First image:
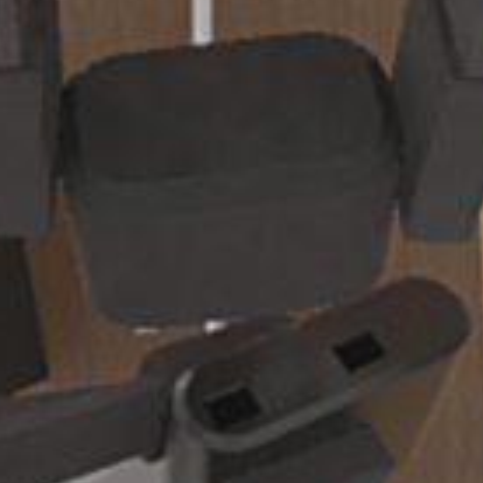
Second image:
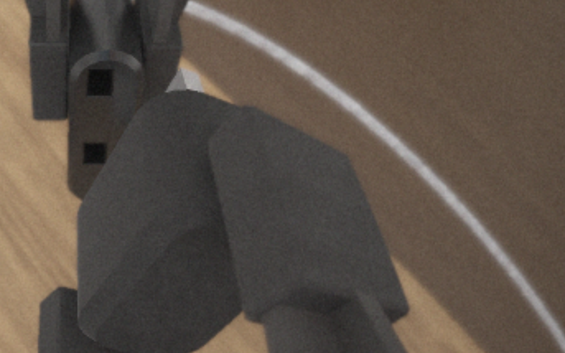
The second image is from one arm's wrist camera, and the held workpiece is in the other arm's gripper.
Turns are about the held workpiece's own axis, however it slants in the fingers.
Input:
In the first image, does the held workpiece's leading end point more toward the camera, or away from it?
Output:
away

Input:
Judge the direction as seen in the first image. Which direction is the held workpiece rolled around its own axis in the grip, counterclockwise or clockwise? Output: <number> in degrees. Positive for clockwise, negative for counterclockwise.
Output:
-6.7

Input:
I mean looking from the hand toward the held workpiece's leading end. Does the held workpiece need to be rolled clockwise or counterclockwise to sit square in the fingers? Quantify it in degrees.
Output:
6.7° clockwise

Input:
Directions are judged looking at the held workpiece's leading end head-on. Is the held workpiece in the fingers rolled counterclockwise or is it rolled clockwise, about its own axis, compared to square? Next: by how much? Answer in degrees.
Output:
6.7° clockwise

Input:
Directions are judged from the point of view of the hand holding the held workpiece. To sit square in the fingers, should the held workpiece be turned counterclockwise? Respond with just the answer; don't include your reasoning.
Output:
no
